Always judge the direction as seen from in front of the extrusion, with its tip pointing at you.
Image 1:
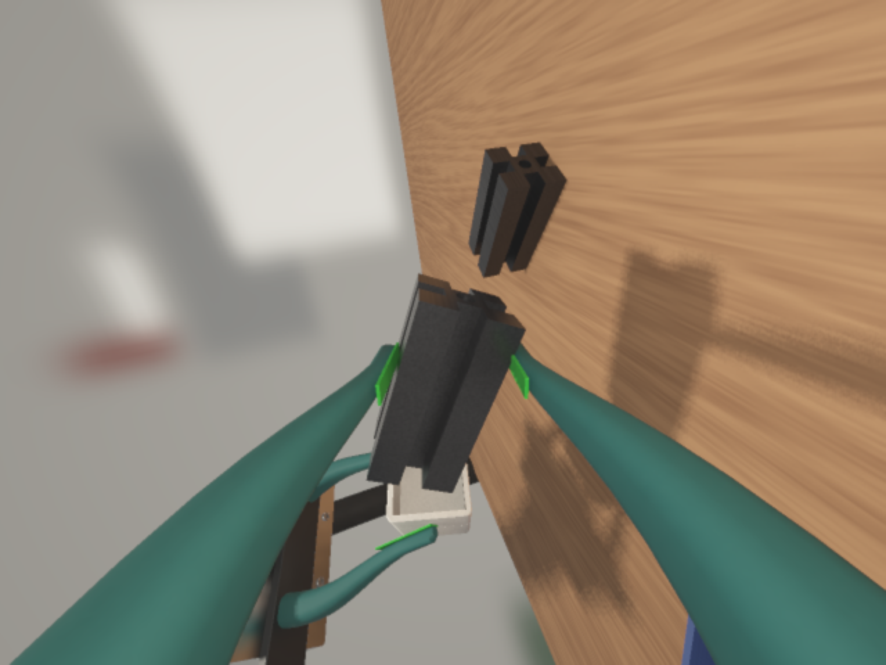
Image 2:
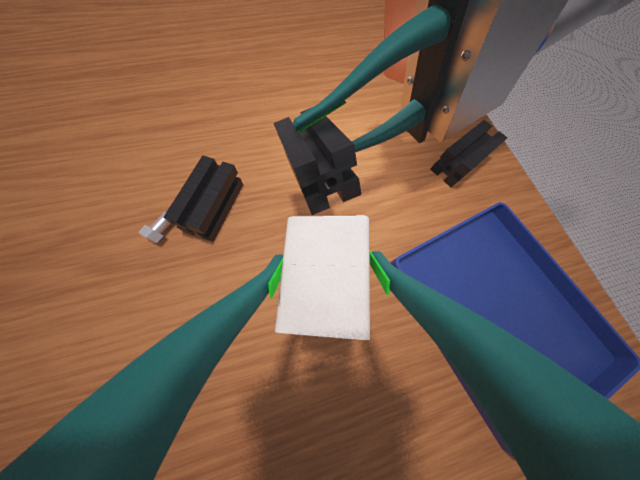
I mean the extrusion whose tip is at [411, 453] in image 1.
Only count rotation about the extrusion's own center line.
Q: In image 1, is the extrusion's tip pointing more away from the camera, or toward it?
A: Away
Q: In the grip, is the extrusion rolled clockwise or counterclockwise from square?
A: Clockwise
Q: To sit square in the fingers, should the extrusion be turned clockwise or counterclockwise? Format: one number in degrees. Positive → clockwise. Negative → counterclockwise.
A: -5
